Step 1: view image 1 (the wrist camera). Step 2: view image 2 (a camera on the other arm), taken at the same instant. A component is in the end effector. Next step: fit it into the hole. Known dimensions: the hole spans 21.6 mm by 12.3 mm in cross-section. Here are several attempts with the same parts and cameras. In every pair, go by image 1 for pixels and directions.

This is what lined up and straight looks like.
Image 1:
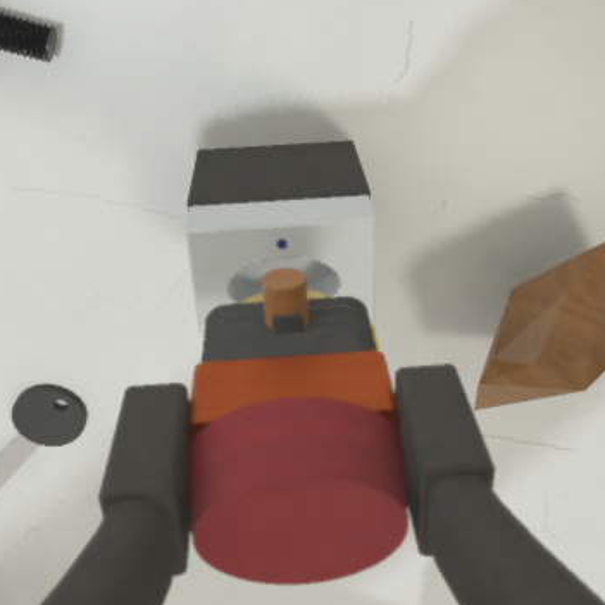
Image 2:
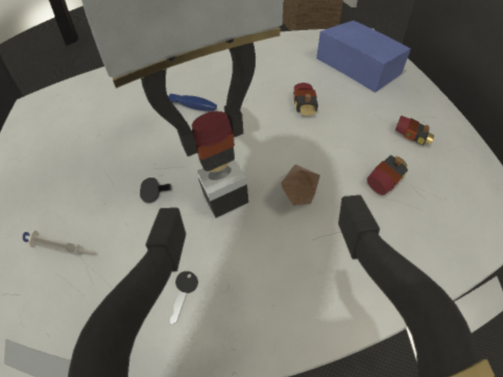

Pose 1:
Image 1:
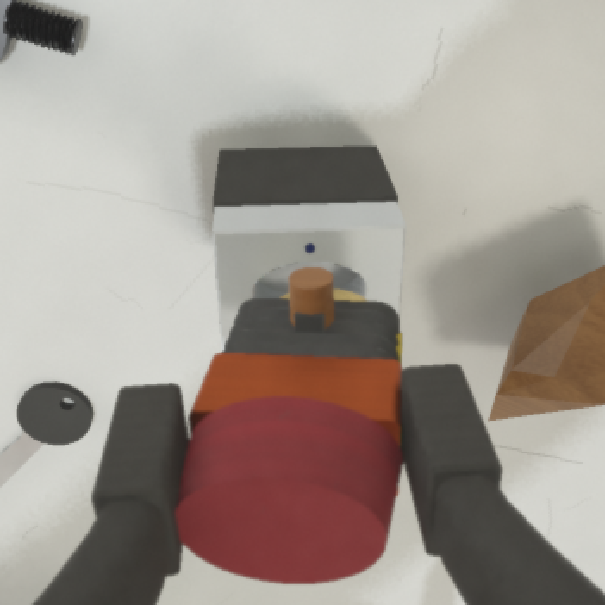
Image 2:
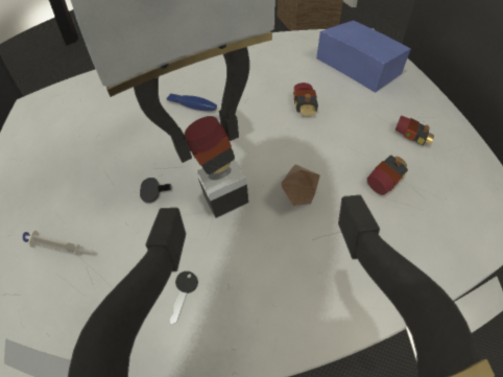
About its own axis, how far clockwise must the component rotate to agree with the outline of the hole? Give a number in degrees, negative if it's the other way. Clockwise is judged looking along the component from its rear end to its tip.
2.0

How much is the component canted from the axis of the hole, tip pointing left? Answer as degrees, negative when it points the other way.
-10.5
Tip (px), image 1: (324, 310)
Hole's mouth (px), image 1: (310, 291)

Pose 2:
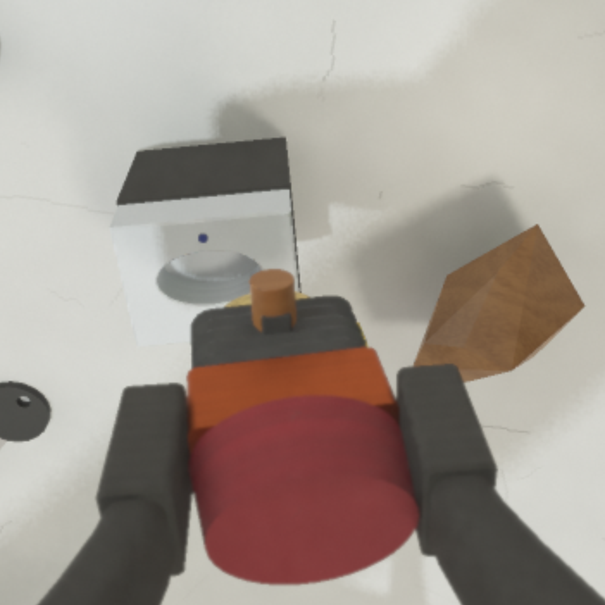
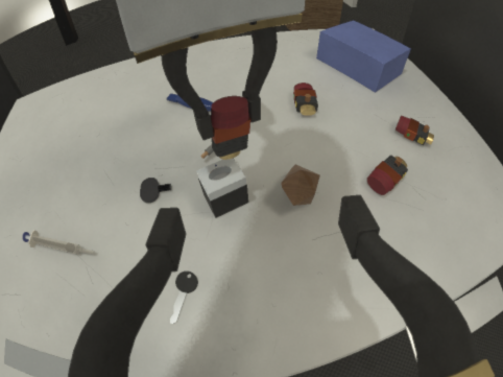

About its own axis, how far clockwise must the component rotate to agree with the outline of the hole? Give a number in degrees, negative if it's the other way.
-2.0

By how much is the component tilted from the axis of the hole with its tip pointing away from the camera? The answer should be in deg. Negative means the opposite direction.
0.9

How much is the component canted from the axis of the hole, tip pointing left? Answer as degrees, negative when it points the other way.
5.2
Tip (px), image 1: (268, 313)
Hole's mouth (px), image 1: (209, 278)
